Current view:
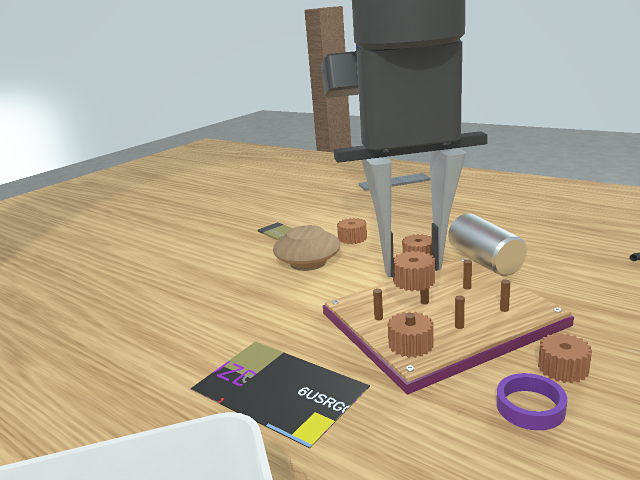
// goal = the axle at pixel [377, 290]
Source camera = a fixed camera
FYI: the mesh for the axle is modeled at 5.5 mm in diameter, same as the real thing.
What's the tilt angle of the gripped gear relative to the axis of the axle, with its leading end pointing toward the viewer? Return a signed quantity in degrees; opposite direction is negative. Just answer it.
0
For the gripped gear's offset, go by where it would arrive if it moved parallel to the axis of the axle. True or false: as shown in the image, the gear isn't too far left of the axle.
True
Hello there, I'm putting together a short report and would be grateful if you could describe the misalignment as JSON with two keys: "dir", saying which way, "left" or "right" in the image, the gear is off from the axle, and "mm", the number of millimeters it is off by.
{"dir": "right", "mm": 22.5}
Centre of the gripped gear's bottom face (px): [413, 281]
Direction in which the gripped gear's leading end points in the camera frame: [0.08, 0.92, 0.39]
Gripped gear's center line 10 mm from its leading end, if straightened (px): [413, 266]
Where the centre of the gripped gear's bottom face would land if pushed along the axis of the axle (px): [414, 286]
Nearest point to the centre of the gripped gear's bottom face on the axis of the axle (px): [377, 285]
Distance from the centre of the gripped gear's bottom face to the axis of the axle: 22.9 mm
